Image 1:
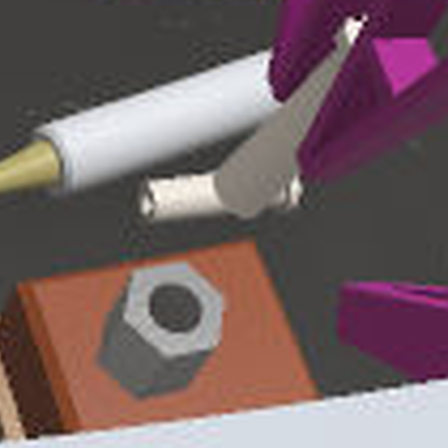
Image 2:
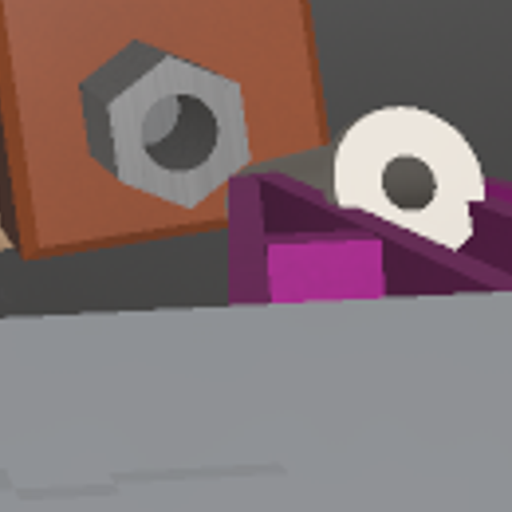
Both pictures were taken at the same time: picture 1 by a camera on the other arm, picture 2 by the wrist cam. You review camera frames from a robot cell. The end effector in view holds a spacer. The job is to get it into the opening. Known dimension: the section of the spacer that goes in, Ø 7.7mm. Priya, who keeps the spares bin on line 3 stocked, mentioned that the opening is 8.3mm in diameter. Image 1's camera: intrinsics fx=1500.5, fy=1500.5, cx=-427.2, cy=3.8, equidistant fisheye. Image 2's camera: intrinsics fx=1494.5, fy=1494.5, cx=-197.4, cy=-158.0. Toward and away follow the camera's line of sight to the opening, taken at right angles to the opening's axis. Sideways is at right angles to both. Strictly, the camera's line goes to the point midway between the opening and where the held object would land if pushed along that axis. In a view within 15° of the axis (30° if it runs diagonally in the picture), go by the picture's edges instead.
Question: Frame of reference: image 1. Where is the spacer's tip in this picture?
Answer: [237, 193]
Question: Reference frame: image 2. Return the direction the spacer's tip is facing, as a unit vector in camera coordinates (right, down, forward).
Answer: [-0.03, 0.29, 0.96]
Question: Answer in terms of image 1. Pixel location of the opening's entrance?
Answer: [175, 308]
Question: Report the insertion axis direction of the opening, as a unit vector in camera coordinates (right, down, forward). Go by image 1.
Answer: [0.00, 0.65, 0.76]
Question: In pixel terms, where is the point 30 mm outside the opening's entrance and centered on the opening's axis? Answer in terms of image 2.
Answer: [283, 200]
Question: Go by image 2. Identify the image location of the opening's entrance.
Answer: [179, 132]
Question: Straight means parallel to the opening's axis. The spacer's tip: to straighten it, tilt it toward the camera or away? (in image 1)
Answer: Away, by 12°.
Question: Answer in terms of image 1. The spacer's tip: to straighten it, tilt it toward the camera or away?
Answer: Away, by 12°.
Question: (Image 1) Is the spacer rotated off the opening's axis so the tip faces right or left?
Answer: Left
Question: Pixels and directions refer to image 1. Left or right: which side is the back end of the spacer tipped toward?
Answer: Right
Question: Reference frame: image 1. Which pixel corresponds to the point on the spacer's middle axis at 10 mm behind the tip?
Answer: [284, 147]
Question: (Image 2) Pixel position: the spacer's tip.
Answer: [268, 207]
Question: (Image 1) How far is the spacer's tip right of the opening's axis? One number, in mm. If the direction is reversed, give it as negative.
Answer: -1.2
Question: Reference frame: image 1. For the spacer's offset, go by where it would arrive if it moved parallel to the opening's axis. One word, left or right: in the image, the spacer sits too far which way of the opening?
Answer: left
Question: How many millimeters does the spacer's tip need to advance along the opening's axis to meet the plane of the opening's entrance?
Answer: 28.1 mm
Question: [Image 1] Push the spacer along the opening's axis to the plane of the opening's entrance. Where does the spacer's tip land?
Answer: [167, 304]
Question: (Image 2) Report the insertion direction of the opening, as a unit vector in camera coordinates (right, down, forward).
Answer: [-0.04, 0.00, 1.00]
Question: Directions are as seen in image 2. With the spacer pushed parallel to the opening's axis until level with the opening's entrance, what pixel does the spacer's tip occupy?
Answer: [174, 142]
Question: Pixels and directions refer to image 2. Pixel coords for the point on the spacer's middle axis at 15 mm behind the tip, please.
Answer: [332, 196]
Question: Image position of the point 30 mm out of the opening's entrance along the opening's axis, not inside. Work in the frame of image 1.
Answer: [250, 187]
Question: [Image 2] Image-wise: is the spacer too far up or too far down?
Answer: Too far down
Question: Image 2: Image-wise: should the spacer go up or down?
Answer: Up
